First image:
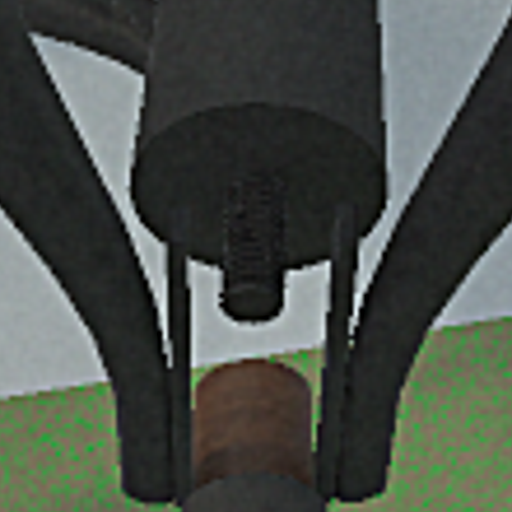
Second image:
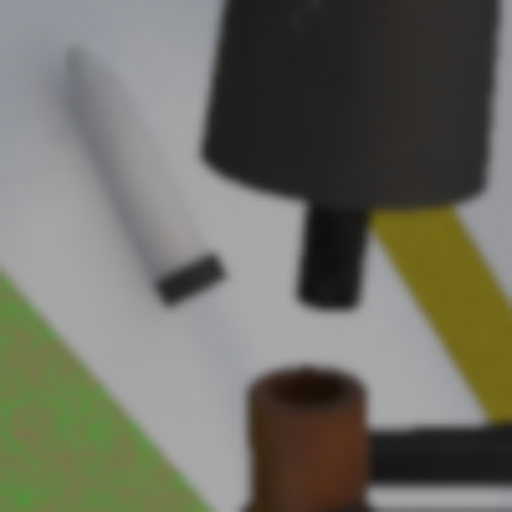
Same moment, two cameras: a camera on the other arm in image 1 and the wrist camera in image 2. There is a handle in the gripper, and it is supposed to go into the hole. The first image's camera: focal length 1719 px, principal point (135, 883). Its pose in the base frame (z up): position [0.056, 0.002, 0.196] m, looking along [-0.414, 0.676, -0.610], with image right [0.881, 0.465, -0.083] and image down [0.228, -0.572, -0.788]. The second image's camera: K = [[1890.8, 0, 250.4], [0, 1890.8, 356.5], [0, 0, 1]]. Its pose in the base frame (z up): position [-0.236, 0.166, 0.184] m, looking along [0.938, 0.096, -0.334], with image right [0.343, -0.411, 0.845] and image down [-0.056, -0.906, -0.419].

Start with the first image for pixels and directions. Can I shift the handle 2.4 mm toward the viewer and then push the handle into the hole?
Not yet. That move goes the wrong way. Tilt the handle's back end 3 deg to the left and 6 deg away from the viewer, pivoting on its tip. Shift the handle 2.4 mm away from the viewer. Then guide it straight in.
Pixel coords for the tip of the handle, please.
(251, 307)
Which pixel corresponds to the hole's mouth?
(251, 395)
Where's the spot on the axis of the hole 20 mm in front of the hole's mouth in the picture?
(250, 262)
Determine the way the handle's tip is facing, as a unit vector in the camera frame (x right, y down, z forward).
[-0.07, 0.96, -0.27]
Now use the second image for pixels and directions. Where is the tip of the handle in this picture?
(327, 301)
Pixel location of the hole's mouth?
(307, 389)
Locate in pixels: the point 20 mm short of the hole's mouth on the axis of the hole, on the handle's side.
(305, 226)
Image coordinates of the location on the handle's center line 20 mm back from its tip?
(347, 129)
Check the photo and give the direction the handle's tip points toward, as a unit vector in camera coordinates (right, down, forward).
[-0.09, 0.92, 0.38]
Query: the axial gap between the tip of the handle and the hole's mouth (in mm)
11.1
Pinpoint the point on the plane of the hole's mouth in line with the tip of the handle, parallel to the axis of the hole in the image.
(327, 389)
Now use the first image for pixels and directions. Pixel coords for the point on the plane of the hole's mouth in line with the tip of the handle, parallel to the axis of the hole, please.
(252, 382)
